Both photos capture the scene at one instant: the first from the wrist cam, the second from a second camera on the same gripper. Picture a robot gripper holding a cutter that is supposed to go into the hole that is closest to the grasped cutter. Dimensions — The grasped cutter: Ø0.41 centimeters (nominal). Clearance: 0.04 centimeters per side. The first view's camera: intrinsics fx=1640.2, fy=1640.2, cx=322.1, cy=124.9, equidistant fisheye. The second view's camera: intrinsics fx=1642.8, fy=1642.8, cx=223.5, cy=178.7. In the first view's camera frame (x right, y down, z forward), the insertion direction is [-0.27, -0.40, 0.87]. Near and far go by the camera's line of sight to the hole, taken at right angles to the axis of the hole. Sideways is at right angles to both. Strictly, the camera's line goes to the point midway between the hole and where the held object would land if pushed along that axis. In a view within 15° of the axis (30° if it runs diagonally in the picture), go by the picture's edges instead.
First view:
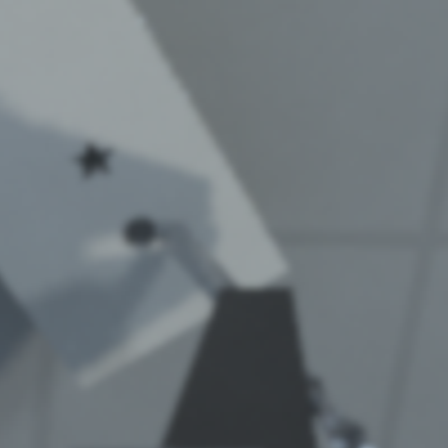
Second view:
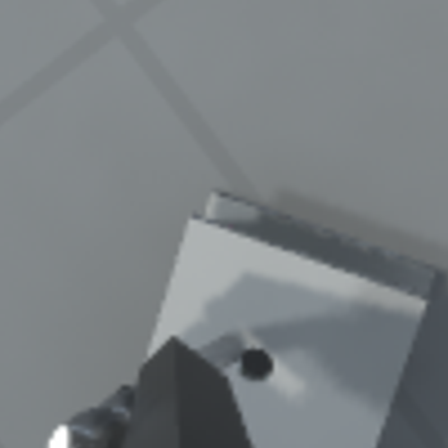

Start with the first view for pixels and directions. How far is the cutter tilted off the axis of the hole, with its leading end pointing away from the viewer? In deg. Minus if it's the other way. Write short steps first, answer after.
Leading end at [173, 233]
50 mm back along its center line: [342, 430]
If it were straight, that would be at [263, 442]
The difference has a component of 23.6 px away from the viewer
At about 7.1 px/mm, that's 23.6 / 7.1 = 3.3 mm
Its rear end leans asin(3.3 / 50) = 4° that way, so its leading end points toward the viewer
Answer: -4

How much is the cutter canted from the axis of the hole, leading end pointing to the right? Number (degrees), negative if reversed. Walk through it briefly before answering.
Leading end at [173, 233]
50 mm back along its center line: [342, 430]
If it were straight, that would be at [263, 442]
The difference has a component of 78.8 px to the right
At about 9.07 px/mm, that's 78.8 / 9.07 = 8.7 mm
Its rear end leans asin(8.7 / 50) = 10° that way, so its leading end points to the left
Answer: -10
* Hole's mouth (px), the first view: [140, 233]
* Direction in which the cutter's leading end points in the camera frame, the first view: [-0.45, -0.39, 0.81]
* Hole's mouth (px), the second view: [255, 365]
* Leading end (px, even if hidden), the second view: [229, 348]
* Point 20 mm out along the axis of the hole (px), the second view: [226, 418]
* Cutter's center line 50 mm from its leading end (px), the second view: [82, 432]
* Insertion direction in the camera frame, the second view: [0.20, -0.23, 0.95]
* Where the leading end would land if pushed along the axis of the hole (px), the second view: [232, 345]
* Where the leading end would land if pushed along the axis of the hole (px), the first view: [170, 227]
